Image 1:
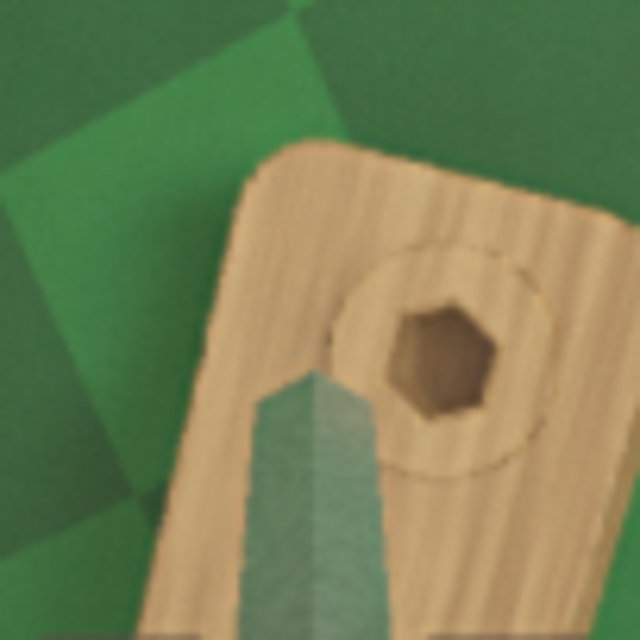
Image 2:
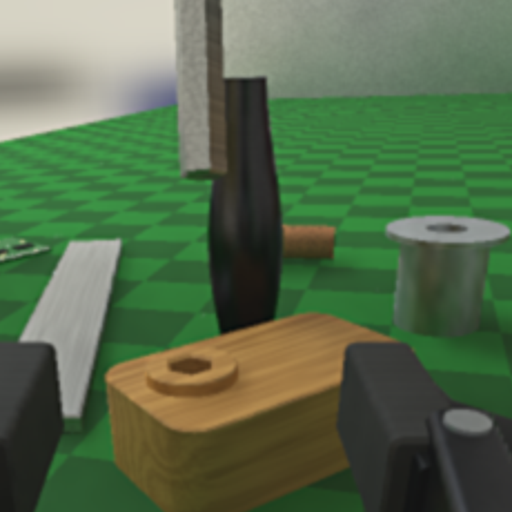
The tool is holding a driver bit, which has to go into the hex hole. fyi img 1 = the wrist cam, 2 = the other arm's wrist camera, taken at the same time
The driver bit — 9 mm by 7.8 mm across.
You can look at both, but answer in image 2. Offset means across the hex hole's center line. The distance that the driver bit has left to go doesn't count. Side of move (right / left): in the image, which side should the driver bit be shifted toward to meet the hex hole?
Left

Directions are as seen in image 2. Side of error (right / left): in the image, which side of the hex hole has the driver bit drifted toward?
Right

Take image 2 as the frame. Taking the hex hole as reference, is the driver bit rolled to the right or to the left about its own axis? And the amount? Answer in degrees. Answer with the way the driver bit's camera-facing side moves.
Right, 13°

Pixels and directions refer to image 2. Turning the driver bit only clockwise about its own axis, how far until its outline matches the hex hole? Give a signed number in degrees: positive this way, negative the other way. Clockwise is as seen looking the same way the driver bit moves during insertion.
13

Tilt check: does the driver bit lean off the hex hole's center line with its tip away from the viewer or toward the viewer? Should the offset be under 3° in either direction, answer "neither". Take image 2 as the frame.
Toward

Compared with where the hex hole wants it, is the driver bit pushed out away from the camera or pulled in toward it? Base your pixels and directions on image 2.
Pushed out

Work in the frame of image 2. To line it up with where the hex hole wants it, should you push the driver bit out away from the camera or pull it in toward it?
Pull in

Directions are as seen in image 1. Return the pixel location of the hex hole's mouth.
[438, 362]

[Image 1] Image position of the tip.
[313, 433]

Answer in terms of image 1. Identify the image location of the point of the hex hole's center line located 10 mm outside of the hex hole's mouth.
[414, 363]

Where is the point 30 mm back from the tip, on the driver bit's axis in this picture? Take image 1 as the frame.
[313, 603]

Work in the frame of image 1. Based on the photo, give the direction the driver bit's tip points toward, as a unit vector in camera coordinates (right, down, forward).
[0.00, -0.47, 0.88]

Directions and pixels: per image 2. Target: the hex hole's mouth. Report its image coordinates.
[191, 363]

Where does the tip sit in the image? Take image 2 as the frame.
[203, 176]

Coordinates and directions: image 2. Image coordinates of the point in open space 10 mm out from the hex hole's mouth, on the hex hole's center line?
[188, 318]

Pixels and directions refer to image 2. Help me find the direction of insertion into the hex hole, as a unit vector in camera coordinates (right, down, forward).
[0.04, 0.89, 0.45]

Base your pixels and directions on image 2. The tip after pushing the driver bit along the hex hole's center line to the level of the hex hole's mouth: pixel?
[209, 358]

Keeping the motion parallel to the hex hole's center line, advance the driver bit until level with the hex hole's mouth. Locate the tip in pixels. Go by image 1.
[422, 415]
